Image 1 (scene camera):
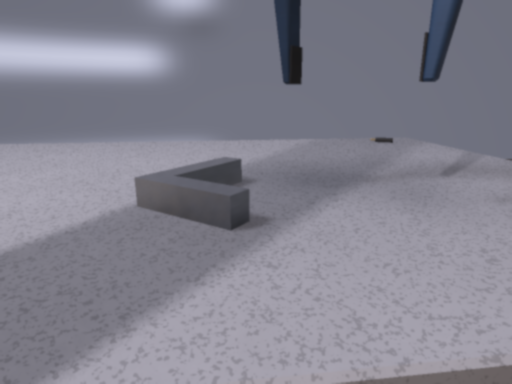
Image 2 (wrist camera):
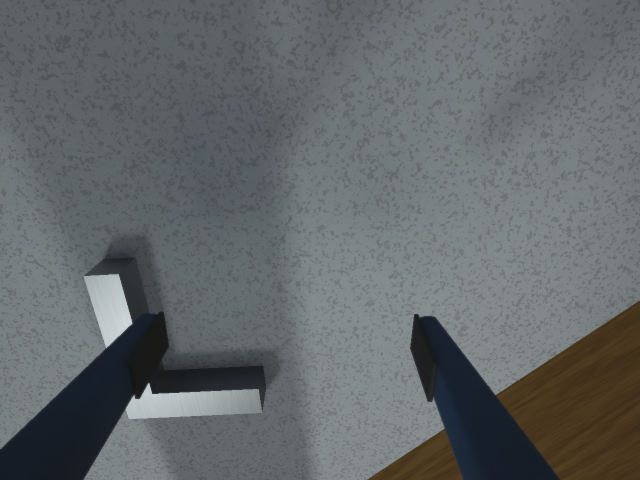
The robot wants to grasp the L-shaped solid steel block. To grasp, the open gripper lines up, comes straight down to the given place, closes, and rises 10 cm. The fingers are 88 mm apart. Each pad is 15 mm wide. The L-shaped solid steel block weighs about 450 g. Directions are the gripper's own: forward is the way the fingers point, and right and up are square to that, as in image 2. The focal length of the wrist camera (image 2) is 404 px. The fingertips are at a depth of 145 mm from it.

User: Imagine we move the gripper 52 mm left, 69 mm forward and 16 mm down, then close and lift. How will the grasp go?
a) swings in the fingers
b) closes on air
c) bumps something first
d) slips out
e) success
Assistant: c
